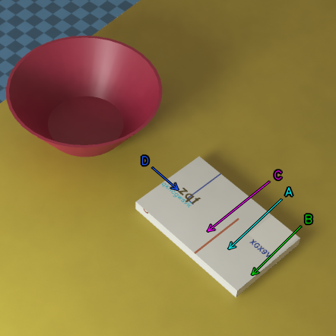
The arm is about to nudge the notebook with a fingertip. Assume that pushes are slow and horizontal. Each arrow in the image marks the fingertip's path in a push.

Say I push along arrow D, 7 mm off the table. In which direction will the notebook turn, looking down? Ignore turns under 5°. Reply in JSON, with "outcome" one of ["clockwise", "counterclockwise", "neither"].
{"outcome": "neither"}
